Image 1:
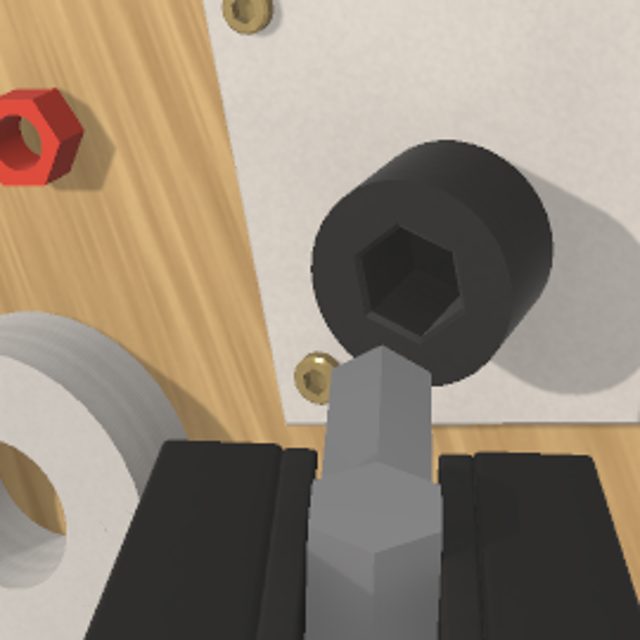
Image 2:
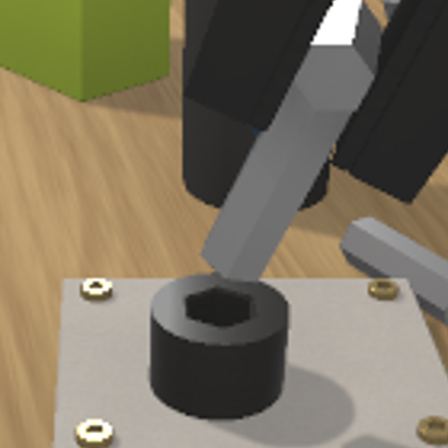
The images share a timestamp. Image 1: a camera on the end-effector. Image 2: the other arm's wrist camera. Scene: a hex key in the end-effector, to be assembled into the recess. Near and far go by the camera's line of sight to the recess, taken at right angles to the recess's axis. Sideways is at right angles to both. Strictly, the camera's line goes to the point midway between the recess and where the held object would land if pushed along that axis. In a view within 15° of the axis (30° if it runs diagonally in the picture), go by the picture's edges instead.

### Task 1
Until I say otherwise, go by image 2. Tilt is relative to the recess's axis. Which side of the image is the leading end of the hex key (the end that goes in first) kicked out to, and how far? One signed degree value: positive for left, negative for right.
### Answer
21°
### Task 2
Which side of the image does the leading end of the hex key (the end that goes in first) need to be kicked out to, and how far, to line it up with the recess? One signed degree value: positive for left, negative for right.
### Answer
-21°
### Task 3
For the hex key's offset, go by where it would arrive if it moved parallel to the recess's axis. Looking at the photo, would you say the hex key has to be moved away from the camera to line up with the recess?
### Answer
Yes
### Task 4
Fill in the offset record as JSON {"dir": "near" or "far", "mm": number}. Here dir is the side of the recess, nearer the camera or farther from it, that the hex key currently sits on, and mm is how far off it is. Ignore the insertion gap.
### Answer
{"dir": "near", "mm": 5.5}
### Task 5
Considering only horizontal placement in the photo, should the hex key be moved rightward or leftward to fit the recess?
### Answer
It should be moved leftward.
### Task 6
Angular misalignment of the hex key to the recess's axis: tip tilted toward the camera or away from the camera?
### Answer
away
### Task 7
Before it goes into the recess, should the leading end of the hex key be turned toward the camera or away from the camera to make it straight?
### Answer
toward
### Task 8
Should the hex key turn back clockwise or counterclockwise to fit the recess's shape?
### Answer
counterclockwise
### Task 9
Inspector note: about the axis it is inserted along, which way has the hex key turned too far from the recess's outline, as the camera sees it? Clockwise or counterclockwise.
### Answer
clockwise
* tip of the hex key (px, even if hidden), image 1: [380, 392]
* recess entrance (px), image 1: [409, 284]
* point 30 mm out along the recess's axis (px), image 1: [254, 437]
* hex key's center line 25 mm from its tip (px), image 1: [372, 589]
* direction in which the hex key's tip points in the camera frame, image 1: [0.01, -0.25, 0.97]
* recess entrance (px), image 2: [220, 307]
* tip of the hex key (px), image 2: [230, 262]
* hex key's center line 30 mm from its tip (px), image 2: [331, 73]
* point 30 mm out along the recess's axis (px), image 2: [230, 103]
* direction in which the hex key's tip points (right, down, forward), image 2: [-0.35, 0.73, 0.59]
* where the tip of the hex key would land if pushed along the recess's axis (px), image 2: [226, 328]
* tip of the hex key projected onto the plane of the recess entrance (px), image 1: [424, 344]
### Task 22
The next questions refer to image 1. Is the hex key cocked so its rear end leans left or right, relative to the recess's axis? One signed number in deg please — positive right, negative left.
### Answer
19
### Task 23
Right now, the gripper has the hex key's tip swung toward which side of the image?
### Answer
Left
